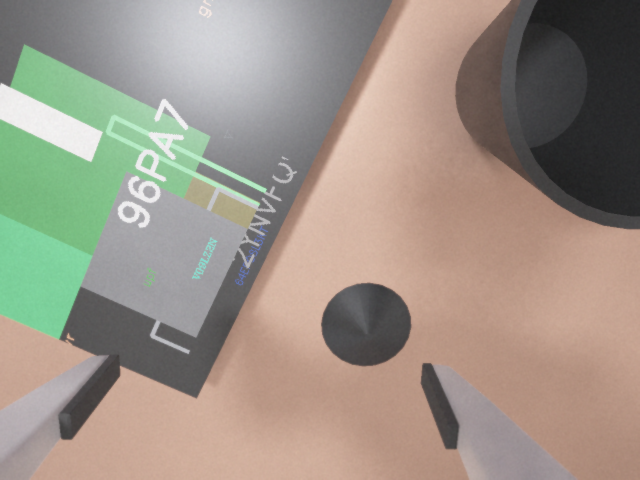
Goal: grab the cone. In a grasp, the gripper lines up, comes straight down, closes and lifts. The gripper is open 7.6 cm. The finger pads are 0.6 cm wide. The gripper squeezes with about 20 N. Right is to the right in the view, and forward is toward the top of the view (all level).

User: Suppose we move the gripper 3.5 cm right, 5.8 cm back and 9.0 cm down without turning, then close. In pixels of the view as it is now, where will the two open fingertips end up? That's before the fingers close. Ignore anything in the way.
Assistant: (285, 383) and (451, 387)

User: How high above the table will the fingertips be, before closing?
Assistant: 0.8 cm

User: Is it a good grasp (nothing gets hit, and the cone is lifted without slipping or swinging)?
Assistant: No.
